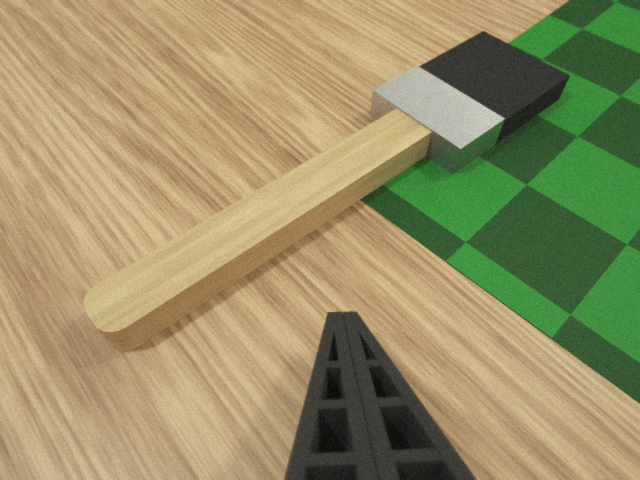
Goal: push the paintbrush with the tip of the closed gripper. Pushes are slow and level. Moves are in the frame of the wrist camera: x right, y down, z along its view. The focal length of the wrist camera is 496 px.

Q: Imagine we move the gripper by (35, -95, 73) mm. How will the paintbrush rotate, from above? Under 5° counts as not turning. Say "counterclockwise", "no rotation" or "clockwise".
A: no rotation
